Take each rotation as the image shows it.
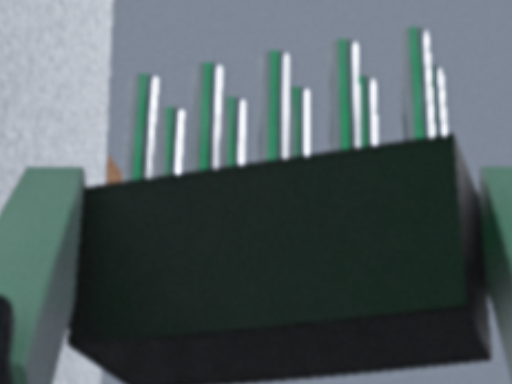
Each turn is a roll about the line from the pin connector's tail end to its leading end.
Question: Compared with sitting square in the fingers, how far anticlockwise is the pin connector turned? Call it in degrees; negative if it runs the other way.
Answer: 18
